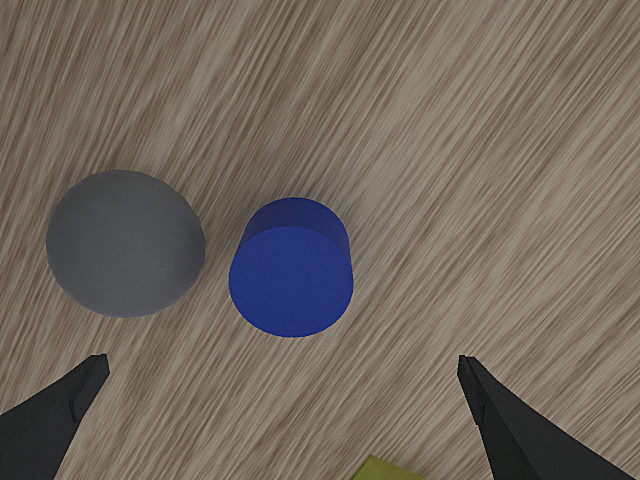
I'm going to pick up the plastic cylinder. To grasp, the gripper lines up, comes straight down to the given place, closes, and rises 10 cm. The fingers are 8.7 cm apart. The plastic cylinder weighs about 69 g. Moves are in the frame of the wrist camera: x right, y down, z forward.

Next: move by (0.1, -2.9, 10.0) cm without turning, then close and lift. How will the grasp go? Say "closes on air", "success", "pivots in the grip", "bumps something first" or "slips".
success

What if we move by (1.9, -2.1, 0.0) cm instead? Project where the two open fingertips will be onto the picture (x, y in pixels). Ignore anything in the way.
(186, 277) and (535, 278)

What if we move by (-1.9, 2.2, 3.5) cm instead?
(94, 405) and (367, 407)
